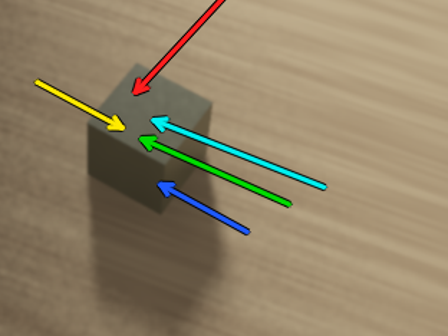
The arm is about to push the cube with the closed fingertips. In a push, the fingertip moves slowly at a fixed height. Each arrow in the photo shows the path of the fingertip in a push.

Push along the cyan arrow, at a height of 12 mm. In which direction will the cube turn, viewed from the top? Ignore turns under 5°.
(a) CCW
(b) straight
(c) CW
a
